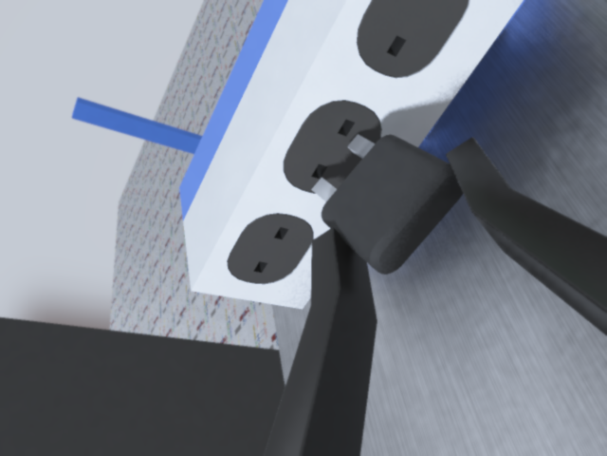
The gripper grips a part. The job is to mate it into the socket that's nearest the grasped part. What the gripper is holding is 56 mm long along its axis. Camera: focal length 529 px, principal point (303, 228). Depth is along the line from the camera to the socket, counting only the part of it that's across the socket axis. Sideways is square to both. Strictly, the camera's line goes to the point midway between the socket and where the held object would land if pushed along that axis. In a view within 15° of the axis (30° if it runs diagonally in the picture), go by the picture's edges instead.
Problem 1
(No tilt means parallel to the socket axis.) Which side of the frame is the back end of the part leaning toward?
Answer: Right

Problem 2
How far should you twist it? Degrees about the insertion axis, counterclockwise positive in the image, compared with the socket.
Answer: +22

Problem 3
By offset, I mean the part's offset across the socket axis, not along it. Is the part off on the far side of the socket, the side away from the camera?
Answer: Yes

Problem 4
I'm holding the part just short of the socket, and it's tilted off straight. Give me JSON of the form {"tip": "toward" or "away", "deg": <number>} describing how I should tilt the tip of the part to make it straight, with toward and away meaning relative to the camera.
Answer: {"tip": "toward", "deg": 7}
